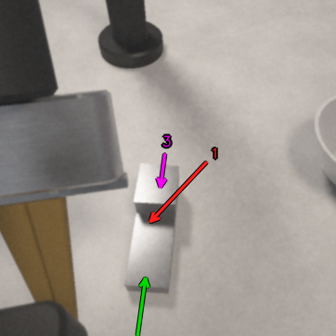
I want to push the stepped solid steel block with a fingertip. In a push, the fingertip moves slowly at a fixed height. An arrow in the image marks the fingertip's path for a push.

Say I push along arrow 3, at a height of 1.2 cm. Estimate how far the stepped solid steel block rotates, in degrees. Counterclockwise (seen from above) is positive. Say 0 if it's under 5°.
0
